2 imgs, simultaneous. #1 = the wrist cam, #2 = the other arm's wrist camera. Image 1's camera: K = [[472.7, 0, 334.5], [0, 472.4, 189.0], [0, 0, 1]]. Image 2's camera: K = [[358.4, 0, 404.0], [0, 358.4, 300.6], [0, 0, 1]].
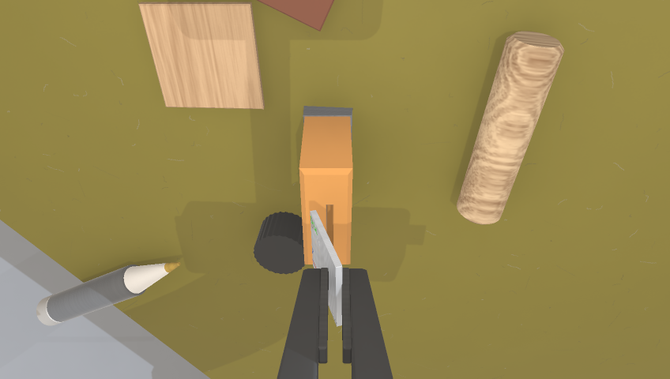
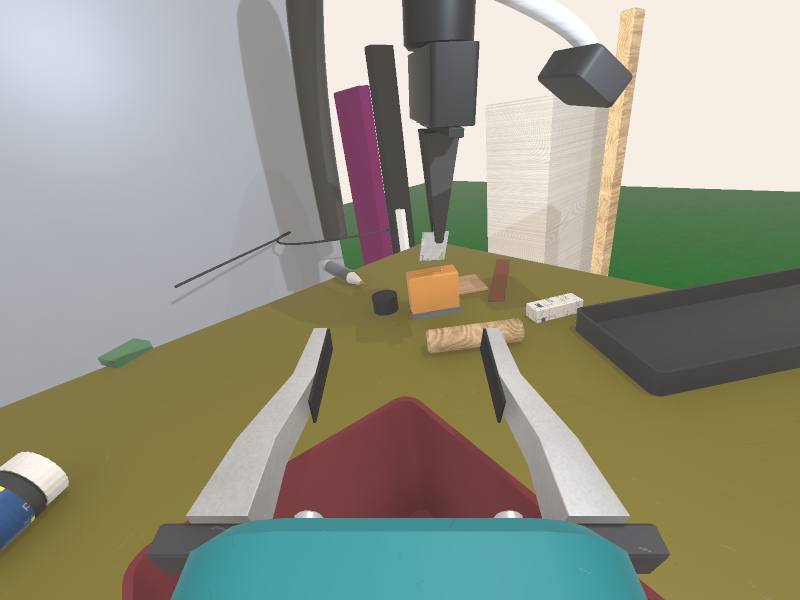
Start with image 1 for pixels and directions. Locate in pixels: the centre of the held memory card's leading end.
(314, 238)
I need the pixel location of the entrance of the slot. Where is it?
(329, 229)
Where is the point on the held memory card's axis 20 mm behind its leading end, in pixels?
(329, 273)
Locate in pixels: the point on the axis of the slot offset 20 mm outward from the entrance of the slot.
(329, 268)
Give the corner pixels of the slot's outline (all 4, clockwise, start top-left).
(326, 205), (333, 205), (333, 252), (326, 252)
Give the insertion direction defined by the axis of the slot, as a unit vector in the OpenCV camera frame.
[0.00, -0.60, 0.80]
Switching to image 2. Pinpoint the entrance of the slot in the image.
(428, 272)
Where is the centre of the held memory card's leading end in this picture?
(431, 259)
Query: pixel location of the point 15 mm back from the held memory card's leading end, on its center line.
(433, 247)
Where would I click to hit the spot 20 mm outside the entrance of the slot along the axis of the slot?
(426, 253)
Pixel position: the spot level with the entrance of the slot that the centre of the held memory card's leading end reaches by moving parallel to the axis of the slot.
(432, 269)
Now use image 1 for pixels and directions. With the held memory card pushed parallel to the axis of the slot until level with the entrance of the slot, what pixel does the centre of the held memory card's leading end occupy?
(315, 219)
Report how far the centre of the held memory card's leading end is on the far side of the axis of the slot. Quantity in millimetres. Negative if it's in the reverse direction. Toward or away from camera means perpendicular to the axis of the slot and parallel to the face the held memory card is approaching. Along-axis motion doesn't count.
-5
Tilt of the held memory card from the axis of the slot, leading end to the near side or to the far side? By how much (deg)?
8° to the far side
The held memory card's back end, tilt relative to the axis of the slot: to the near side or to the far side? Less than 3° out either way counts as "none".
near side
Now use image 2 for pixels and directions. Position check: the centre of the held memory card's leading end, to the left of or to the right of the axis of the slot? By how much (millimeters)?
4 mm right
